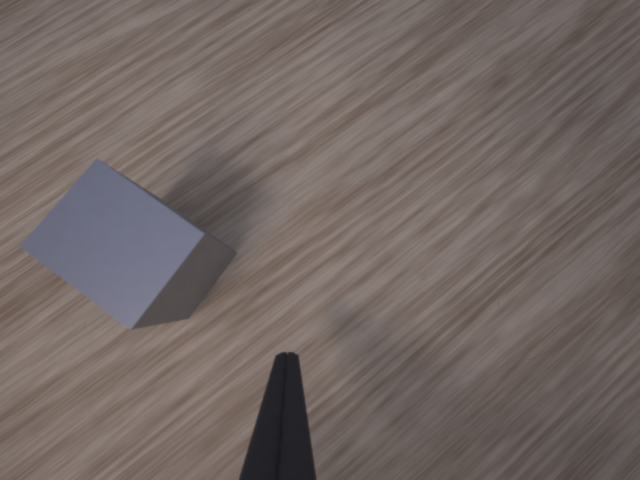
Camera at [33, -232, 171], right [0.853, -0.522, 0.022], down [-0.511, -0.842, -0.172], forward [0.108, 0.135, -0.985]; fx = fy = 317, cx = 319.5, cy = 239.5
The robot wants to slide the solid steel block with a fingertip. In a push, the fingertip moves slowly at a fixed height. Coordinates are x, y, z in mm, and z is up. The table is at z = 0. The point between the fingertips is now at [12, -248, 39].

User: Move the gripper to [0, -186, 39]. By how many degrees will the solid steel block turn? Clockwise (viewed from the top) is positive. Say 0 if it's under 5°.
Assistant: -15

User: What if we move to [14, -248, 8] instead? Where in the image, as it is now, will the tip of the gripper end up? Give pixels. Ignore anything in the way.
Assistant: [296, 343]

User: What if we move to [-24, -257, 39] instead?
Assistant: [217, 431]
